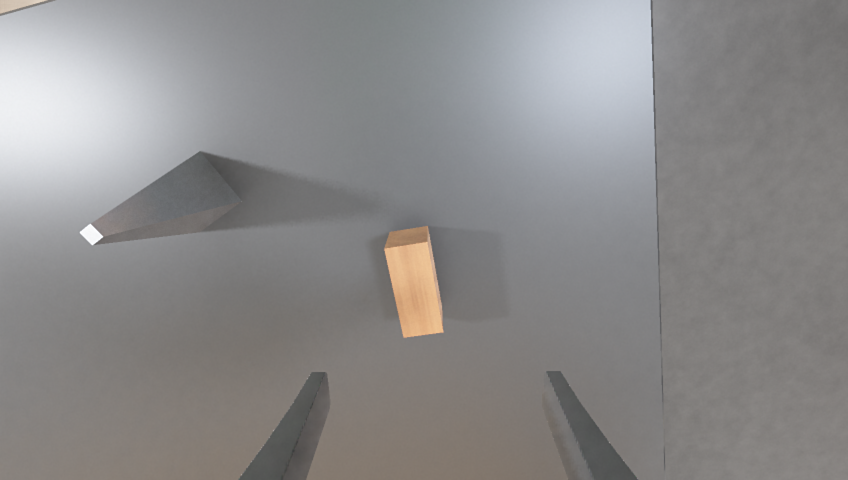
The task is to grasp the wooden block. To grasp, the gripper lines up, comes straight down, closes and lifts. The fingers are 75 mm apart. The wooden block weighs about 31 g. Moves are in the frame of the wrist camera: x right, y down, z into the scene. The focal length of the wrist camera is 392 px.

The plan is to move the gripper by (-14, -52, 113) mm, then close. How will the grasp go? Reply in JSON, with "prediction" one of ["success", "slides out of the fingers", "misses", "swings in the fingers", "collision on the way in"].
{"prediction": "success"}

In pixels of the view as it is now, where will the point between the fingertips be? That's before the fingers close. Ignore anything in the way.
(408, 240)

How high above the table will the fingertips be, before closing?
12 mm
